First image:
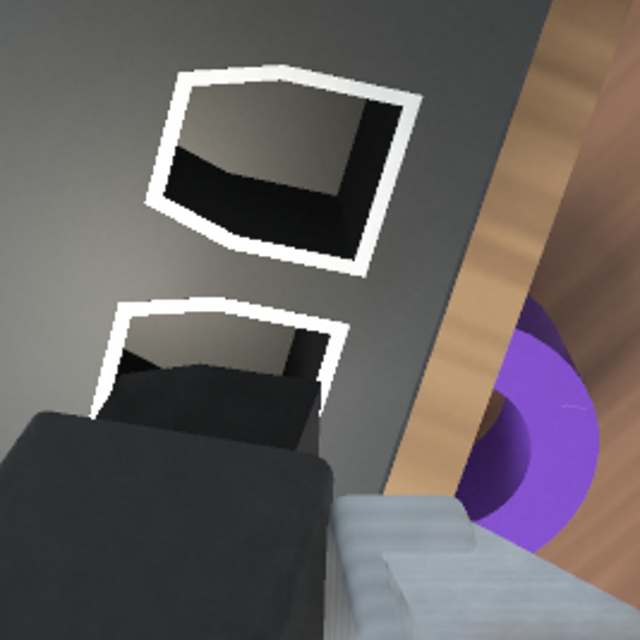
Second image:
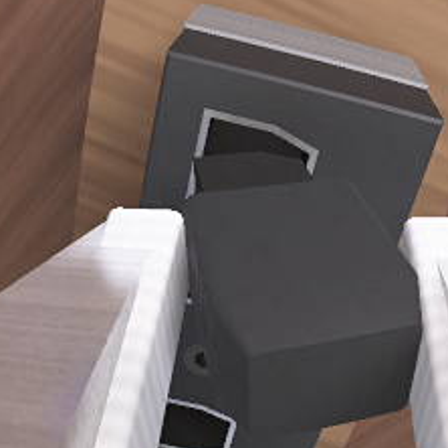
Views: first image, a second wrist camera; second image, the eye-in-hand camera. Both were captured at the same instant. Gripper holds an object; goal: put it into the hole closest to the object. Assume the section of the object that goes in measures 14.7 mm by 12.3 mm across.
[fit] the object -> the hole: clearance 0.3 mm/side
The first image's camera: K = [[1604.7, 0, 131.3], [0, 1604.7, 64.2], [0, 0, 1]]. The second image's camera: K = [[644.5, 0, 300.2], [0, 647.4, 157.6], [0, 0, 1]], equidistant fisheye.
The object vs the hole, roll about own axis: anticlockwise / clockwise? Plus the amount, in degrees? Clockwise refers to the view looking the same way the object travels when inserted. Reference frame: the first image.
13° anticlockwise
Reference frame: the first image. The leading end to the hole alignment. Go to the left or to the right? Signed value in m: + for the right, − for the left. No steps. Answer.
0.0000
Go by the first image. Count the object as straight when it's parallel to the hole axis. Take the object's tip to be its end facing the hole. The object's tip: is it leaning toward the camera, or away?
away
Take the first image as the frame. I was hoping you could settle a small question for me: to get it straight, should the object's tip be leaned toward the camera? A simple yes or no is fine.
Yes
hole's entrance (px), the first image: x=214, y=385
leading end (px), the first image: x=218, y=440
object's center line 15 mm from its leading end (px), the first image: x=163, y=558
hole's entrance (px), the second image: x=252, y=169
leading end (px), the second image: x=248, y=192
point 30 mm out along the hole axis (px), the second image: x=232, y=287
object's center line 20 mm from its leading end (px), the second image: x=286, y=279
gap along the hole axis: 0.0075 m
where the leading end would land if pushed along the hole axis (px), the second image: x=252, y=169
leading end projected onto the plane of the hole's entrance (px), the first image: x=213, y=385
